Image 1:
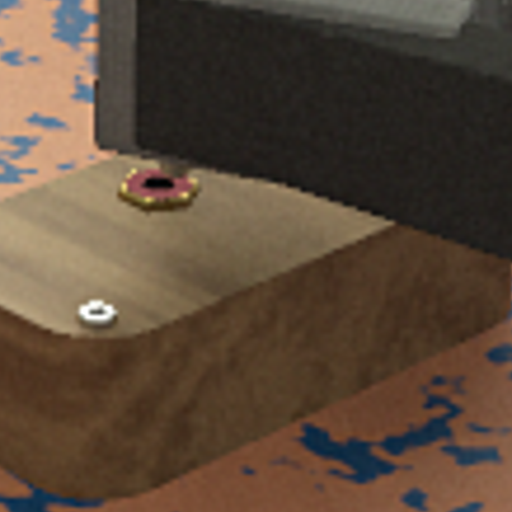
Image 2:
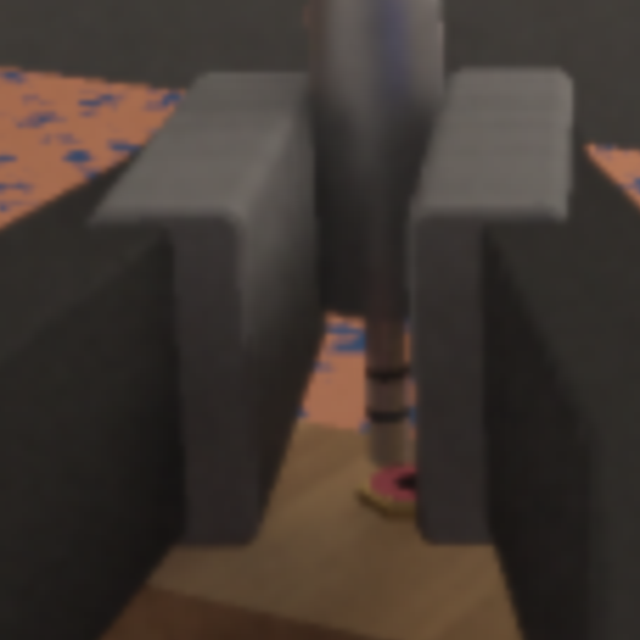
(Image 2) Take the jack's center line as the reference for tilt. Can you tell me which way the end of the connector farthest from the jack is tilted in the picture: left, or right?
Left
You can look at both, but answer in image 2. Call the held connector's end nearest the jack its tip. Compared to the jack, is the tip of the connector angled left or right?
Right.
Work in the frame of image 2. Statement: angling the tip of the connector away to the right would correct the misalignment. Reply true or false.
false
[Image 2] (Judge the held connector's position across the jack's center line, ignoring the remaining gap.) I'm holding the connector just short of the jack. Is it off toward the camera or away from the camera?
It's off toward the camera.
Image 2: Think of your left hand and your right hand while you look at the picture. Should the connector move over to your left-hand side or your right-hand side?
It should move over to the right-hand side.
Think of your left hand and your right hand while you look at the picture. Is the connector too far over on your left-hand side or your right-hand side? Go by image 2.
It's too far over on the left-hand side.
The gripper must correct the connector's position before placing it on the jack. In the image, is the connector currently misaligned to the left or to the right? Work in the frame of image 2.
To the left
